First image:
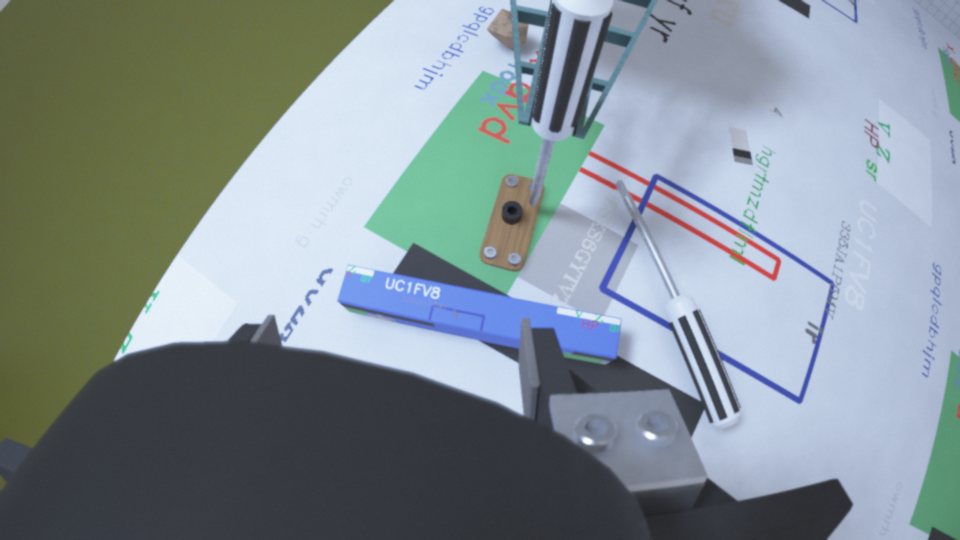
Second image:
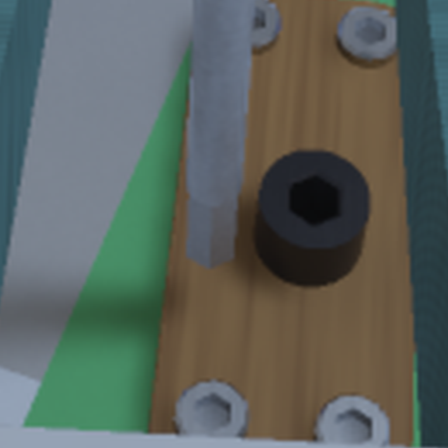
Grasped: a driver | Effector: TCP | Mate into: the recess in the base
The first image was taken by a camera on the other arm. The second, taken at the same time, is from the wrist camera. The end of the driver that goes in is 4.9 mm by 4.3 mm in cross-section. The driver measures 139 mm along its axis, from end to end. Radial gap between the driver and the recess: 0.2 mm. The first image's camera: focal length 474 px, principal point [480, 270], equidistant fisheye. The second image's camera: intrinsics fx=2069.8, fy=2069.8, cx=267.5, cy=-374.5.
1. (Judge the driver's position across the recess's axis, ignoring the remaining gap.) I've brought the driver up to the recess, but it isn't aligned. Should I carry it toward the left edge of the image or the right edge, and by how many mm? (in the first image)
The left edge, 10 mm

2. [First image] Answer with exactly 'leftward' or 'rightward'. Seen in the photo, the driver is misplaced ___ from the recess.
rightward

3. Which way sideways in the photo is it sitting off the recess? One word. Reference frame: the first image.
right

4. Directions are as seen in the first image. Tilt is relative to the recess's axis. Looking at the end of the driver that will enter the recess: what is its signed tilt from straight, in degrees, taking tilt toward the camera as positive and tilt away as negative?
-3°

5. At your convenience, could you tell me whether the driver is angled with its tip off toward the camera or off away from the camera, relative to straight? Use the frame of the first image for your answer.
Away

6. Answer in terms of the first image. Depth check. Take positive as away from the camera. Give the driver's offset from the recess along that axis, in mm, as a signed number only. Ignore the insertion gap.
+6
